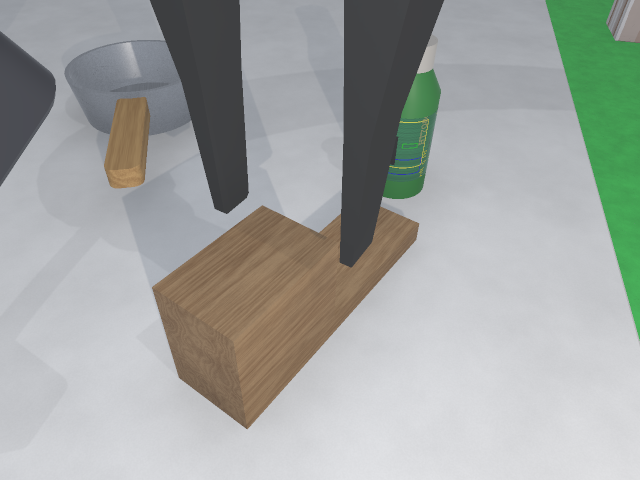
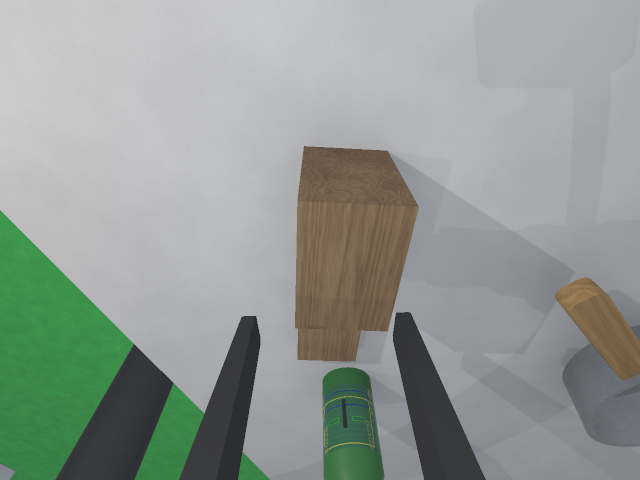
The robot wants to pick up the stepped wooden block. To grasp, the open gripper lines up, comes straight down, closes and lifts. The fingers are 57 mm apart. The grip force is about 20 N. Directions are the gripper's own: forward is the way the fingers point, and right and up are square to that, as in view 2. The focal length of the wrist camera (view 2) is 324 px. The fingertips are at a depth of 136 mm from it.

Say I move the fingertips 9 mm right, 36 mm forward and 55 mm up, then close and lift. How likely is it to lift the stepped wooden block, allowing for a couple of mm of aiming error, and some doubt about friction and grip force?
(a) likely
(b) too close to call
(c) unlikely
a

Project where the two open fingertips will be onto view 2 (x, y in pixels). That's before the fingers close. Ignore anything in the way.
(276, 170) and (412, 166)

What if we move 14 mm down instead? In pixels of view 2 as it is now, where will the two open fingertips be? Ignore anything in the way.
(262, 348) and (391, 345)

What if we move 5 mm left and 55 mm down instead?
(262, 400) and (373, 398)
